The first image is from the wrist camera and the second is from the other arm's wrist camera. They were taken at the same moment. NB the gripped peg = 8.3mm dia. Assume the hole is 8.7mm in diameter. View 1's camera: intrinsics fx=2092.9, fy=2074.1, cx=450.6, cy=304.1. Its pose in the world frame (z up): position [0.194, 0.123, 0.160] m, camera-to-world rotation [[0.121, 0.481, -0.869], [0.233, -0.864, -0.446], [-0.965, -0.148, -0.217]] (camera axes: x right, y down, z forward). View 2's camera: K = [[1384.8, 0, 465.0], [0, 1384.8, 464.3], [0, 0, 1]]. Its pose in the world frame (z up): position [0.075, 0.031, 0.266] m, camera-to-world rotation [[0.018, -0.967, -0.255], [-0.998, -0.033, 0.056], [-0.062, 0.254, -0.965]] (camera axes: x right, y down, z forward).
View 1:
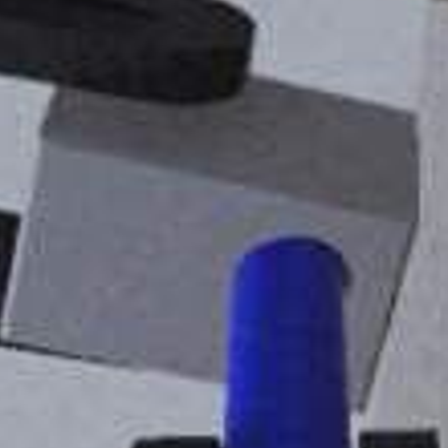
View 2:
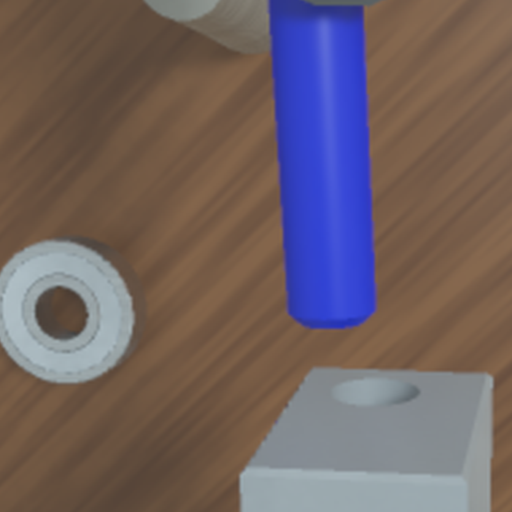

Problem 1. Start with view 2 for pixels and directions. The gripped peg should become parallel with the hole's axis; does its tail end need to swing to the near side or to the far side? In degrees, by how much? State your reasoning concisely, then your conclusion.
If it were straight, the gripped peg would be seen about 75° from end-on
It's seen about 78° from end-on
Its tail end leans 78 - 75 = 3° to the far side, so its leading end points to the near side
So: 3° to the near side

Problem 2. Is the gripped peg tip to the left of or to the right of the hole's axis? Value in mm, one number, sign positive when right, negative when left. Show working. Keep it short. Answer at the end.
Leading end at (332, 322), hole at (375, 392)
Gap along the axis ≈ 7.2 mm
Pushed straight in, it lands at (334, 394)
Its miss has a component of 40.8 px left
Scale that way ≈ 10.41 px/mm
Offset = 40.8 / 10.41 = 3.9 mm
So: -3.9

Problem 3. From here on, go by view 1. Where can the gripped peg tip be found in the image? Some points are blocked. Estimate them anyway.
(287, 281)

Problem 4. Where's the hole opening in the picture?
(298, 285)

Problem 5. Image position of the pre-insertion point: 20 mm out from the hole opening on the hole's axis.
(286, 412)

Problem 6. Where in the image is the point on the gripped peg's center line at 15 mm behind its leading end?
(287, 373)

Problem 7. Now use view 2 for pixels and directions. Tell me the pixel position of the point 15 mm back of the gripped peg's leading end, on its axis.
(324, 159)

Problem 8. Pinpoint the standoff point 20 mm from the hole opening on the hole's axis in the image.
(372, 183)

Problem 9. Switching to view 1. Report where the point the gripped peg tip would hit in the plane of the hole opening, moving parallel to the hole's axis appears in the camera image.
(291, 240)

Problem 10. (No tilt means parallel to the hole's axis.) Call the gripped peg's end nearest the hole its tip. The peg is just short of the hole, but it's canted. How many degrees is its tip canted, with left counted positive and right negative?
+2°

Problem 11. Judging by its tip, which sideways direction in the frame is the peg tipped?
Left
